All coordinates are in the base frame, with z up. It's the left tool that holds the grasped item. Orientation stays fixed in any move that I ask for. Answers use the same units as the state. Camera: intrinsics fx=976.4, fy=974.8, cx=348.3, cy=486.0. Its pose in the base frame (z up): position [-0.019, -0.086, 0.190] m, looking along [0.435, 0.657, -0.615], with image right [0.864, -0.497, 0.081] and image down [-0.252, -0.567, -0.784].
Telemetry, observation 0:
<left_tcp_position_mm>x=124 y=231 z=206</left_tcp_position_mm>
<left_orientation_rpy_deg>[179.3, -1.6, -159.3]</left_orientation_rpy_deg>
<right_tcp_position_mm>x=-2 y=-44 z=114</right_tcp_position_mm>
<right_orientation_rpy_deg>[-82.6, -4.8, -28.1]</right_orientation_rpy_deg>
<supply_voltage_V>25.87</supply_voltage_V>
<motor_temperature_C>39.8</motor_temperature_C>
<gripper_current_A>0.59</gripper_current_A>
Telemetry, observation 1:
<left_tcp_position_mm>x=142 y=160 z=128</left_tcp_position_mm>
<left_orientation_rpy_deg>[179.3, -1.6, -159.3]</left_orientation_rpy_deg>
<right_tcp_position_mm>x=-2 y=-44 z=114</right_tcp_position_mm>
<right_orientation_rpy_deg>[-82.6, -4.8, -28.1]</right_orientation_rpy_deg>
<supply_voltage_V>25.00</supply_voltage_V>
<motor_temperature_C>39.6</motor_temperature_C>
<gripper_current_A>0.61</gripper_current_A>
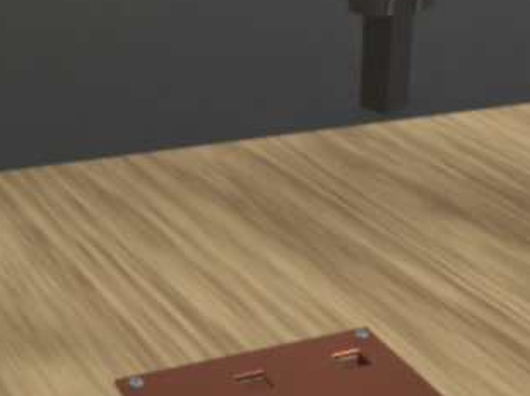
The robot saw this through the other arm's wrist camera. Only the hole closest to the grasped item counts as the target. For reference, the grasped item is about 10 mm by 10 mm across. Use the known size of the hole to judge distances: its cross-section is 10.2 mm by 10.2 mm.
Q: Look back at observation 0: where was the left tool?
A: x=124 y=231 z=206

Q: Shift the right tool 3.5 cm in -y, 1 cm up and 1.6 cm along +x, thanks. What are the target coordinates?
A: x=14 y=-79 z=124
